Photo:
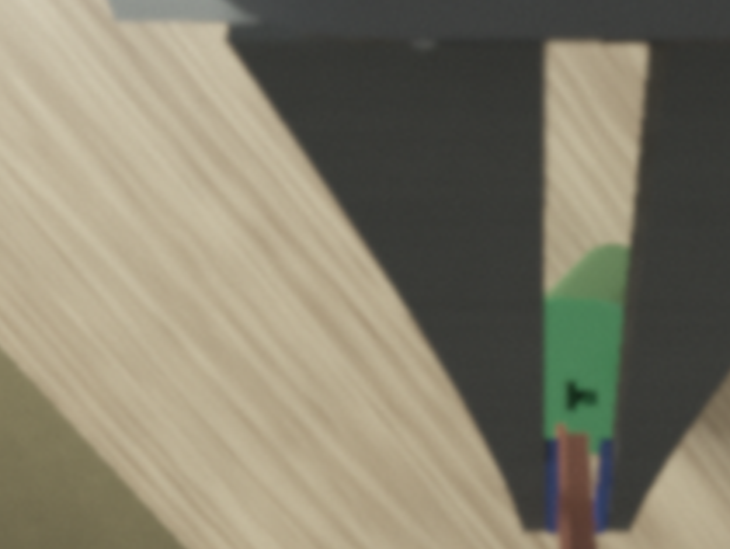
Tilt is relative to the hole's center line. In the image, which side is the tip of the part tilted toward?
Left
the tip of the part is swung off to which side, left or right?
left
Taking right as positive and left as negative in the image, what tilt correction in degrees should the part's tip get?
16°
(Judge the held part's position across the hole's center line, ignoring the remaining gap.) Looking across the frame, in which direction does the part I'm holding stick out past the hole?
To the right.
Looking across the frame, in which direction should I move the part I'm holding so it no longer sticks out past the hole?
To the left.
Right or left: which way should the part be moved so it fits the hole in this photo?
left
